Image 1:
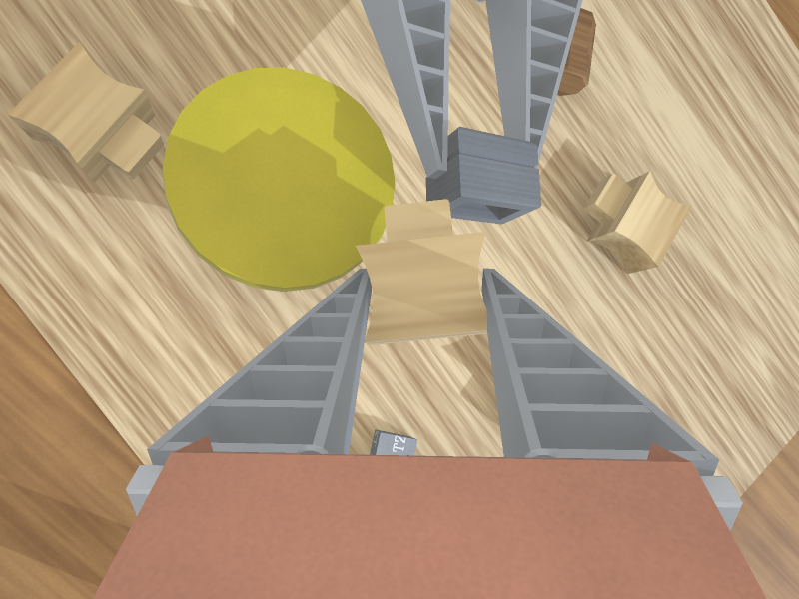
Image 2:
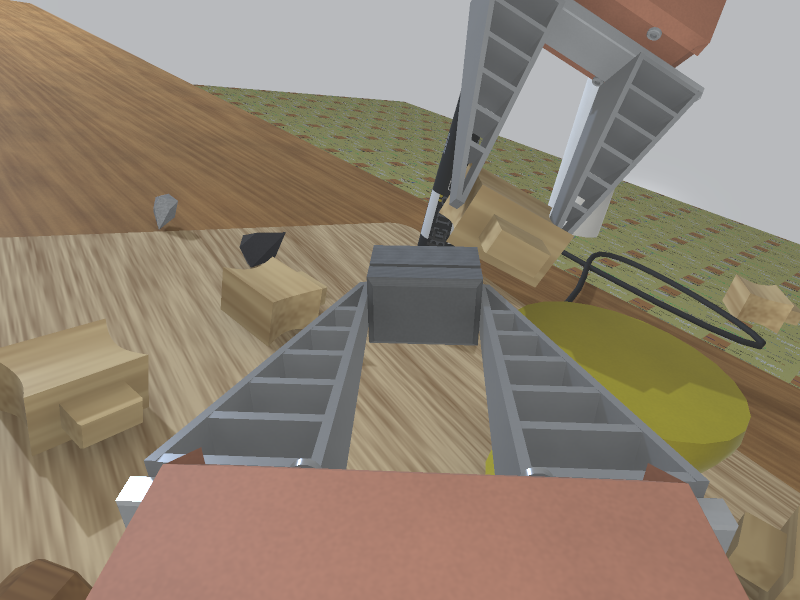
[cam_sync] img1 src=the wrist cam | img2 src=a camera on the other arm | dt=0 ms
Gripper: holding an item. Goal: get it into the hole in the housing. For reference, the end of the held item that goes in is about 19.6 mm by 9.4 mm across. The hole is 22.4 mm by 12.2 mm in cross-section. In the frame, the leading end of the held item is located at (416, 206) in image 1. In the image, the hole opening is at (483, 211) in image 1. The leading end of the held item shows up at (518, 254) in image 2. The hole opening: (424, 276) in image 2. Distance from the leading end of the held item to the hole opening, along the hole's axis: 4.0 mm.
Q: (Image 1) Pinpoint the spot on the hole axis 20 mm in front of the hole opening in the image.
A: (486, 268)
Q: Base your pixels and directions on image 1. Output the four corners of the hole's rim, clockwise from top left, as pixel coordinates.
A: (446, 212), (465, 201), (521, 209), (499, 219)
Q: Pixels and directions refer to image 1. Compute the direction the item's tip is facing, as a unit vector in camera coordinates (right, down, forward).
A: [-0.10, -0.99, 0.12]
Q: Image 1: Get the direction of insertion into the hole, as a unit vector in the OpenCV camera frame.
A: [-0.03, -0.99, 0.15]
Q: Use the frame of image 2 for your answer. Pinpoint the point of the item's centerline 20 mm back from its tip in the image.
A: (506, 230)
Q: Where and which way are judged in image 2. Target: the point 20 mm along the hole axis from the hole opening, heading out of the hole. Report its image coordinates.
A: (425, 251)
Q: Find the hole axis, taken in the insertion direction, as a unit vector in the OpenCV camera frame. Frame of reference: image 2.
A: [-0.05, 0.49, -0.87]
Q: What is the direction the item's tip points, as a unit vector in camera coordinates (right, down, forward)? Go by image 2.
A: [0.03, 0.49, -0.87]
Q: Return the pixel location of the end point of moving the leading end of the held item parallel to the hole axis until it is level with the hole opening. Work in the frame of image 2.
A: (520, 259)
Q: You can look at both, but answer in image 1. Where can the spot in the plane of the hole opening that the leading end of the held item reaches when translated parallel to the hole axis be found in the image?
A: (416, 194)
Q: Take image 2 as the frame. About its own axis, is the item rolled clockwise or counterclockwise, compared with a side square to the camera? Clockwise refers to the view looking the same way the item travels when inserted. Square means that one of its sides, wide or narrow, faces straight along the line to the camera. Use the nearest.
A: clockwise
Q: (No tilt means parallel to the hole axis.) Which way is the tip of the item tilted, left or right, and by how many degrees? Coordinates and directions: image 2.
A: Right, 4.2 degrees
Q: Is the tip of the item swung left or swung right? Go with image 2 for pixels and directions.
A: It's swung right.
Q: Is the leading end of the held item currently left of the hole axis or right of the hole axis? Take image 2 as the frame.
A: right
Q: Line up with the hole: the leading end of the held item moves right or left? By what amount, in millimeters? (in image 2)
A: 30.3 mm left
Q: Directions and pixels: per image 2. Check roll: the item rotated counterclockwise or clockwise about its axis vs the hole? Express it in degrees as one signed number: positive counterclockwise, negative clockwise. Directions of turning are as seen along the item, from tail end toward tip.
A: +29.2
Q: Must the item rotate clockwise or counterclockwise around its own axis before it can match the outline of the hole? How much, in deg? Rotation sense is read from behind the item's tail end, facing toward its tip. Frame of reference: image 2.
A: 29.2 degrees clockwise
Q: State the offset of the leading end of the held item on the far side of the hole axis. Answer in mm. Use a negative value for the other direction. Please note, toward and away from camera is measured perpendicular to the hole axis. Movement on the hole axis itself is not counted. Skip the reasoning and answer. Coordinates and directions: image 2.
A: -0.9
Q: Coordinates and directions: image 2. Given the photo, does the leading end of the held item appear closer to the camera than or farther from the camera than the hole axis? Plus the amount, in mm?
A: 0.9 mm closer
